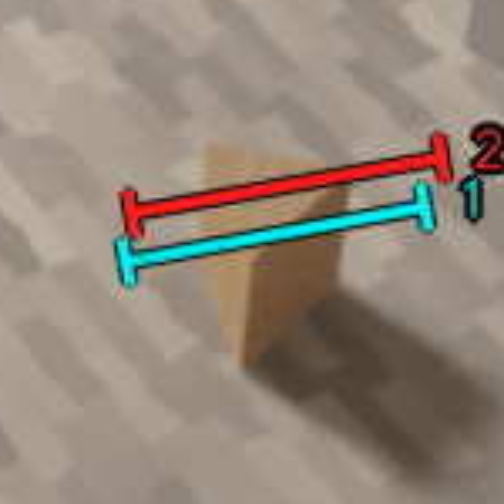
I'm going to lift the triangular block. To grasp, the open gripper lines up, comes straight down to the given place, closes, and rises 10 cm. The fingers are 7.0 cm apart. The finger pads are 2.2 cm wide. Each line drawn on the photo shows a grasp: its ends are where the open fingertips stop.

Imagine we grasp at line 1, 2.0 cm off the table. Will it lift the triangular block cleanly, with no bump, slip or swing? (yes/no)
yes
